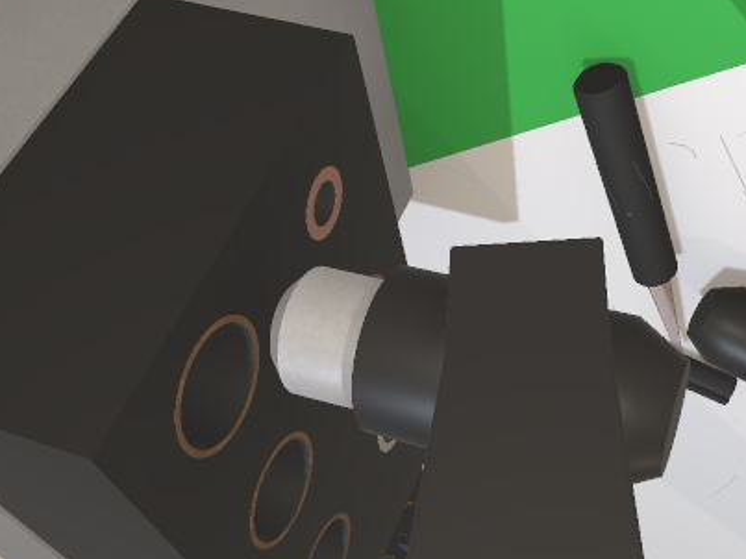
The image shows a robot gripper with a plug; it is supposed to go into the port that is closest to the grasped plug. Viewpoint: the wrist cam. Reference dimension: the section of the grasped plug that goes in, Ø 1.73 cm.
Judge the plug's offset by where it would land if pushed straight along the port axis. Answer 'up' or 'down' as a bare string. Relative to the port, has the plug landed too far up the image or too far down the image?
up

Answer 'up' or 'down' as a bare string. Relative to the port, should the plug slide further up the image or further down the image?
down

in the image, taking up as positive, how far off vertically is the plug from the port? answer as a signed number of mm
+10 mm

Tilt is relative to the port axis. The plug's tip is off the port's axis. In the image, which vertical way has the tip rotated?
Down

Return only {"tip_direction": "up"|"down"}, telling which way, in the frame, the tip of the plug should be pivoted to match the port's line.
{"tip_direction": "up"}
